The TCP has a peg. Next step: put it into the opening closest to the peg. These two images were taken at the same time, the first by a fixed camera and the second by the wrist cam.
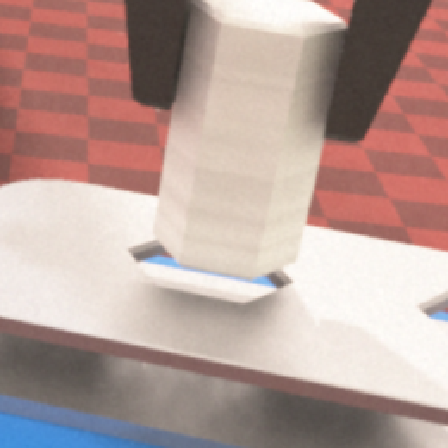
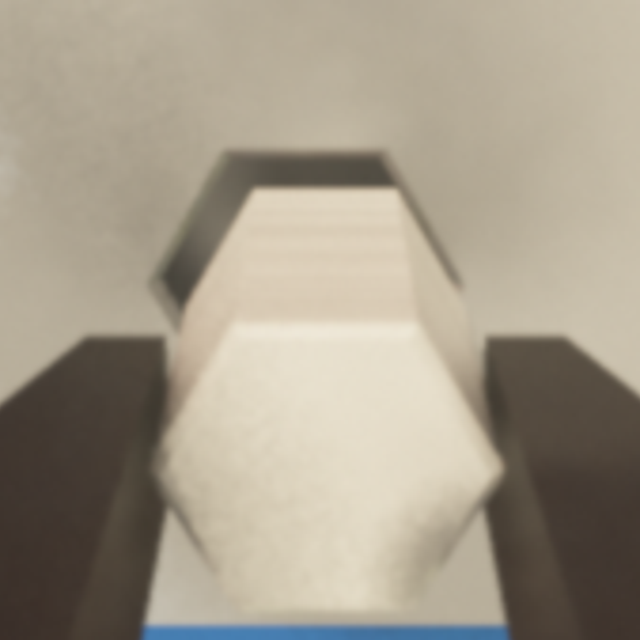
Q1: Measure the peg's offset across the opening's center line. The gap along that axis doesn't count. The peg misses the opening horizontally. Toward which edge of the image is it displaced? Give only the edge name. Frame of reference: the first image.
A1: right

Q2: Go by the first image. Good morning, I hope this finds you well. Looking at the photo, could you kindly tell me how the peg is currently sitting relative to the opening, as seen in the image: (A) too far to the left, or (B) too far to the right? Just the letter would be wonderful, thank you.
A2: B

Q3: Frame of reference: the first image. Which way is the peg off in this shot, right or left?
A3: It's off to the right.

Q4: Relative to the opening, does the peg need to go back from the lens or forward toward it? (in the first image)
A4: Back from the lens, 1 mm.

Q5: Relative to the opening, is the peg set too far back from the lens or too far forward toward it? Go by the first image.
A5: Too far forward toward the lens, 1 mm.

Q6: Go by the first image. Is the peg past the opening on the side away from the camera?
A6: No
